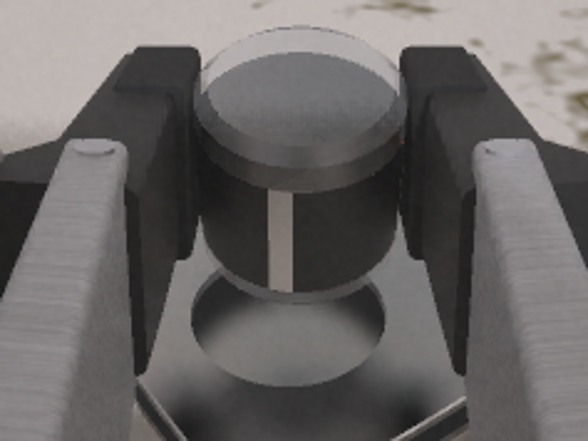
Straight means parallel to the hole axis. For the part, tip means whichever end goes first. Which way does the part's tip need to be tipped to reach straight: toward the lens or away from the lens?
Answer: Toward the lens, by 5°.
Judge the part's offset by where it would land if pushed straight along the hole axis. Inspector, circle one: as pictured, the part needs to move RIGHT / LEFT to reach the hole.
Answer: Left
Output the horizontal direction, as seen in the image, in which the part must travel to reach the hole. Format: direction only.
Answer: left
